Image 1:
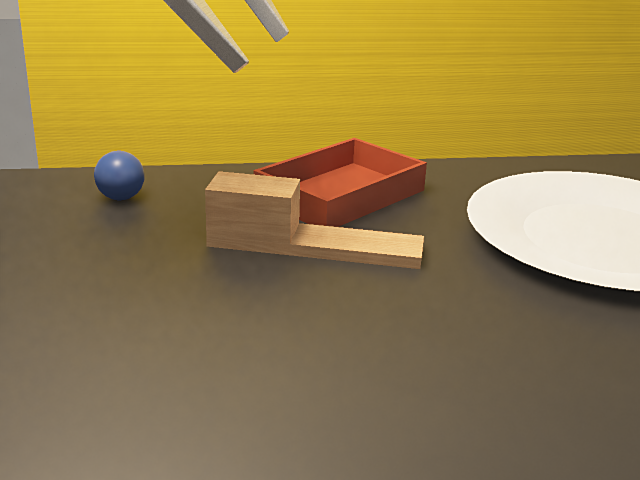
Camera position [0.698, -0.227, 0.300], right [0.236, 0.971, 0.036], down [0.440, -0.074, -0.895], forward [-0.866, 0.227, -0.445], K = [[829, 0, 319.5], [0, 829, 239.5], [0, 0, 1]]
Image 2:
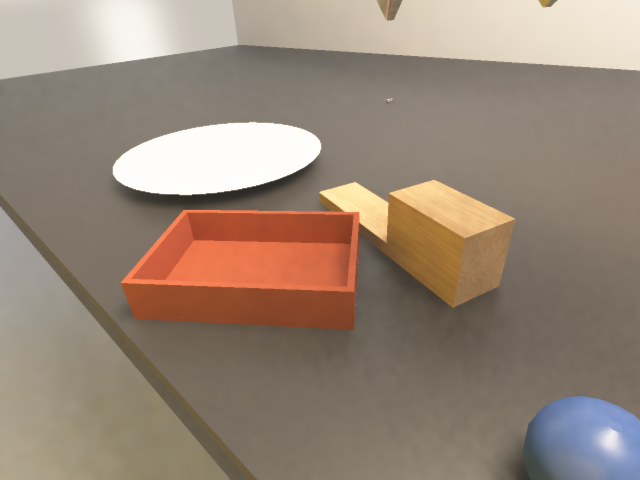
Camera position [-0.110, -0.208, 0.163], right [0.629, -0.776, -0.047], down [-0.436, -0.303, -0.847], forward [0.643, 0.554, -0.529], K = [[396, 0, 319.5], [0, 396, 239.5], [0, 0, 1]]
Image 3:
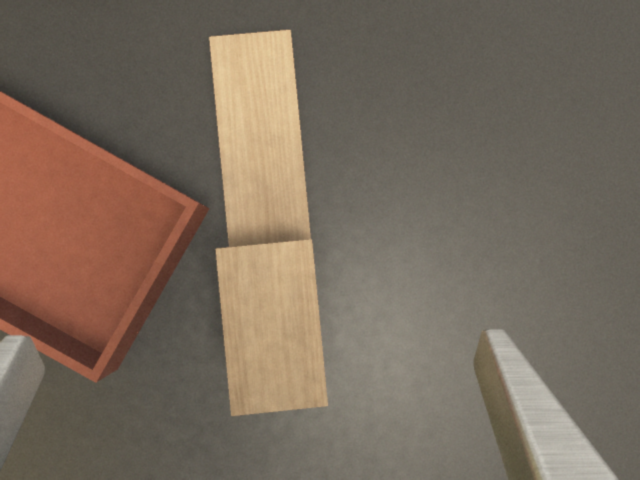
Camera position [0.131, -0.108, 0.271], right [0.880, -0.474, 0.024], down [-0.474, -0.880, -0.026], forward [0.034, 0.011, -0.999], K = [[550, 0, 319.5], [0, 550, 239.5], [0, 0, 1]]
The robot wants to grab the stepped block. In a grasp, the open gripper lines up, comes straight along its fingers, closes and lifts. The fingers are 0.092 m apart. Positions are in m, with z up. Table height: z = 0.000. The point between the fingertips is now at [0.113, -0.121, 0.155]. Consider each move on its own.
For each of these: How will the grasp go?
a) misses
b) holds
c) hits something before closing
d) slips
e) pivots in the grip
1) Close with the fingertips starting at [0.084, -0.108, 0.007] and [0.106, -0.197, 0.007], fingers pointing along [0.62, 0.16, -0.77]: d
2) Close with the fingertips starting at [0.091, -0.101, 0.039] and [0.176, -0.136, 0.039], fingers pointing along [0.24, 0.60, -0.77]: b
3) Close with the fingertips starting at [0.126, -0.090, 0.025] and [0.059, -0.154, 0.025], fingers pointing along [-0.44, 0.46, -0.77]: b
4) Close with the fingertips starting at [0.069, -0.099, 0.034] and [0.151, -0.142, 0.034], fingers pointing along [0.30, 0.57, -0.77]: b
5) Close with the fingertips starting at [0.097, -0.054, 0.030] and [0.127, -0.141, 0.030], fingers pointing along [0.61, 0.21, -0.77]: c
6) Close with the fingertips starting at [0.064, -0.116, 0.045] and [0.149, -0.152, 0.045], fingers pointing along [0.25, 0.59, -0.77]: b
